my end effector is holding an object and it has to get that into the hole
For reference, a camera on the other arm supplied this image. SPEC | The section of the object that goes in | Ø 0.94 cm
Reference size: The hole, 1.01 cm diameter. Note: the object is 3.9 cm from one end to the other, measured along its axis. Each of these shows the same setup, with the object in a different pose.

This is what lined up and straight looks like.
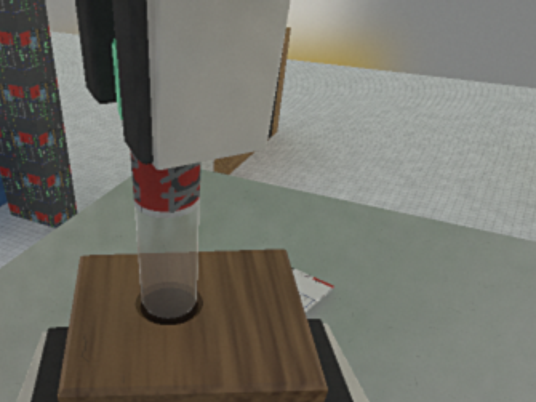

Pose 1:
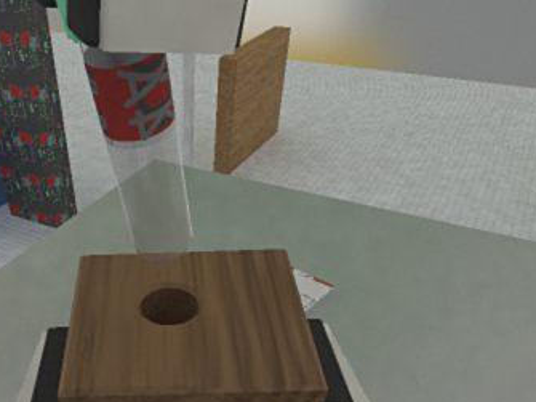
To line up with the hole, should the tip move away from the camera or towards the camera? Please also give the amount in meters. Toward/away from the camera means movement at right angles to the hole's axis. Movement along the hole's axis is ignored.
Towards, 0.0016 m
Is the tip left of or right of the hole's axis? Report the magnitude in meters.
Left, 0.0006 m
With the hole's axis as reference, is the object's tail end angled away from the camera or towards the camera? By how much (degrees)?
Towards, 6°
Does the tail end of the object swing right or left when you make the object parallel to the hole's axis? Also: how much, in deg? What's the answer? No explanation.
Right, 8°
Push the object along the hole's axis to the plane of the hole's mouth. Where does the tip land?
(165, 296)

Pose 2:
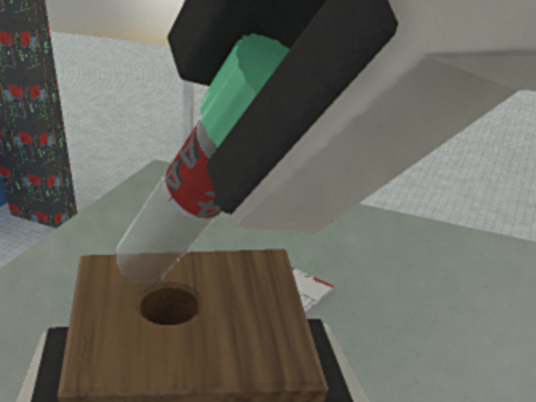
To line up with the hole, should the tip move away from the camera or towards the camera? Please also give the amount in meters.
Towards, 0.0054 m
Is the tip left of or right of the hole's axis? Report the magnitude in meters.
Left, 0.0048 m
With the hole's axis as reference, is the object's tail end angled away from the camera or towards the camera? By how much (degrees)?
Towards, 21°
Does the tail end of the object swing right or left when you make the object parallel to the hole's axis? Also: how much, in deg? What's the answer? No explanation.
Left, 27°
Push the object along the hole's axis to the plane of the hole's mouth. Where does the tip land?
(140, 284)

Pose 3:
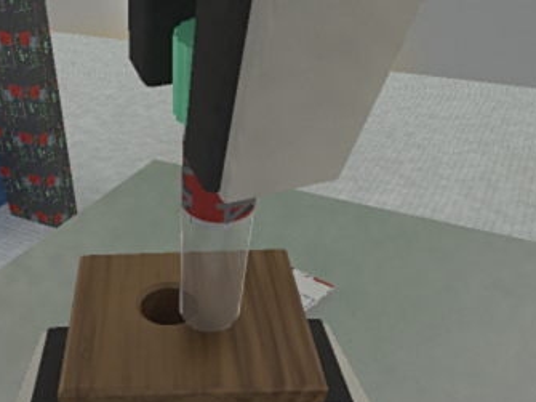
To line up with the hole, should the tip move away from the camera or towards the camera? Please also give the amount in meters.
Away, 0.0060 m
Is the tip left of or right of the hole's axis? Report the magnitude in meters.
Right, 0.0067 m
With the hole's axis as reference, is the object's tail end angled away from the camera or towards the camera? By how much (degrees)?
Towards, 3°
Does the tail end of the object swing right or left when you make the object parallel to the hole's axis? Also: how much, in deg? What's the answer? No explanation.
Left, 1°
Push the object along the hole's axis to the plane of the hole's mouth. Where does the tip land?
(208, 326)

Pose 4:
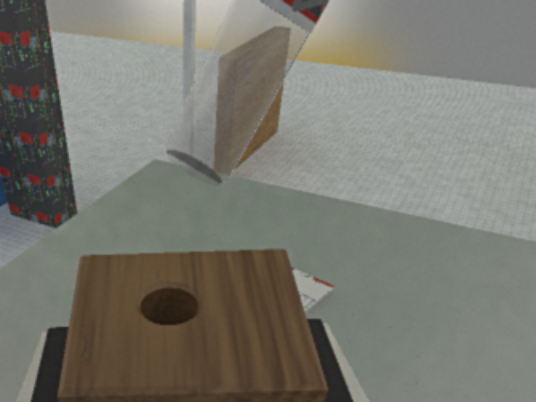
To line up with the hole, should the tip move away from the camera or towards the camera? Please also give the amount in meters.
Away, 0.0020 m
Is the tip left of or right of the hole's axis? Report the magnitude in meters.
Right, 0.0038 m
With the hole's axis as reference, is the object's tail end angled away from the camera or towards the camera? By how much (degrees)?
Away, 9°
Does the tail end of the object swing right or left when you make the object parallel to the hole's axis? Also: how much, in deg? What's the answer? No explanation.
Left, 27°
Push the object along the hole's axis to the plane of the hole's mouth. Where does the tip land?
(191, 310)
